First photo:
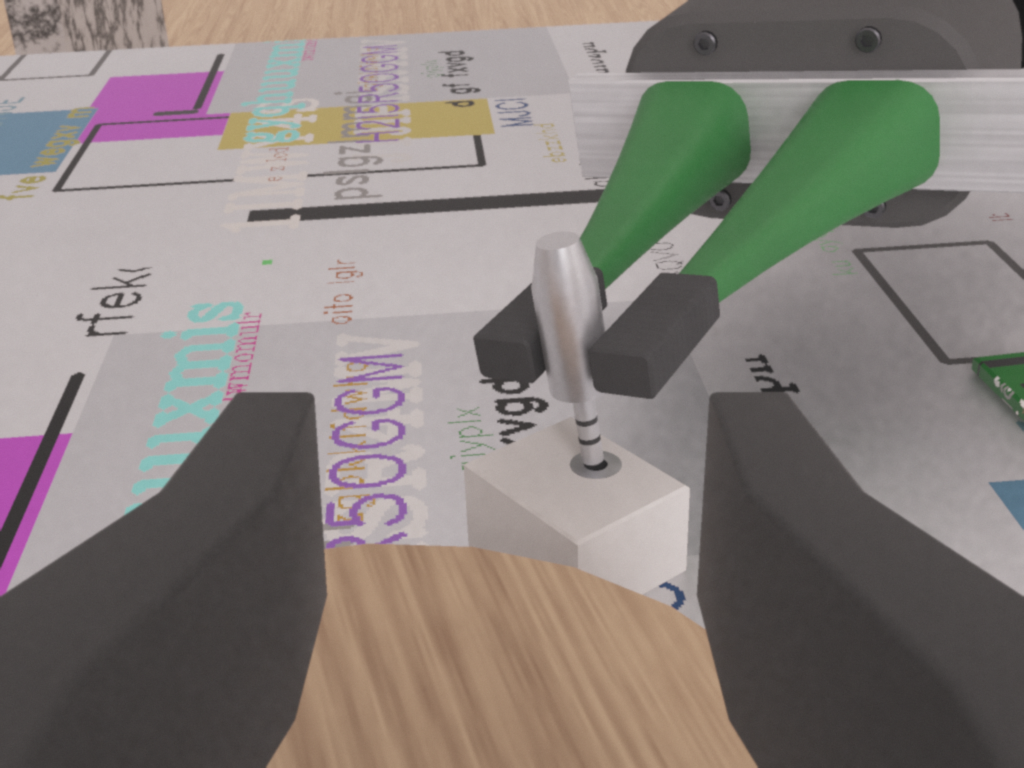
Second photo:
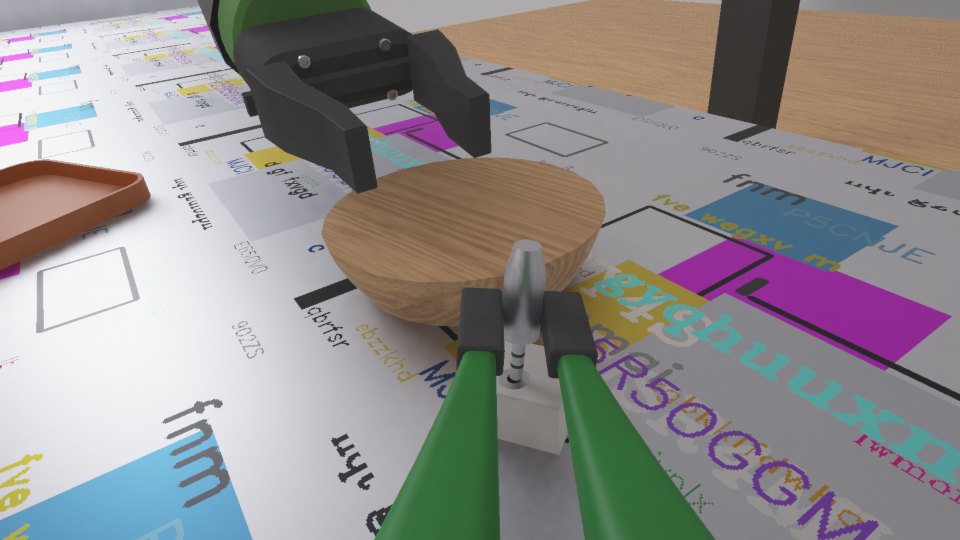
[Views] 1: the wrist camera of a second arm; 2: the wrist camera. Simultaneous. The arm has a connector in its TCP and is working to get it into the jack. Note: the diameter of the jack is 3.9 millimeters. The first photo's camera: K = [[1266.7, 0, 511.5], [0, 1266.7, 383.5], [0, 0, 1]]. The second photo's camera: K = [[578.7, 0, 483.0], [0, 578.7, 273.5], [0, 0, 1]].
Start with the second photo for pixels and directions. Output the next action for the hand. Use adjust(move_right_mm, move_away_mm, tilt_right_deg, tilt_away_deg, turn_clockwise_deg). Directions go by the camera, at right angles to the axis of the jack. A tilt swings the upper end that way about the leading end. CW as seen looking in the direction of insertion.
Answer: adjust(-0.5, 0.1, -7, -4, 0)
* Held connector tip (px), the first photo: [593, 461]
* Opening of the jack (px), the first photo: [595, 464]
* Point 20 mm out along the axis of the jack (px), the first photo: [595, 354]
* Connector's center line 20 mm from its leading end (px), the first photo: [575, 352]
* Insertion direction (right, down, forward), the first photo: [0.03, 0.87, 0.49]
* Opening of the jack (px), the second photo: [514, 378]
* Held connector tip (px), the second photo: [515, 377]
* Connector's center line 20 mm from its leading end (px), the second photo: [521, 313]
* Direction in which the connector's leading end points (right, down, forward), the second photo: [-0.04, 0.88, 0.47]
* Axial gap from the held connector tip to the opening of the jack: 0.3 mm
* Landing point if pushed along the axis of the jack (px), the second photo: [516, 378]
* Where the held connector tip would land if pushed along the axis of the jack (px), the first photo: [593, 463]
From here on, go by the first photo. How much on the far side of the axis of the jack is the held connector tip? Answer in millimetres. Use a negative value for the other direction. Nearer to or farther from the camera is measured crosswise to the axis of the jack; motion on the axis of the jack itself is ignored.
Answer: 0.4
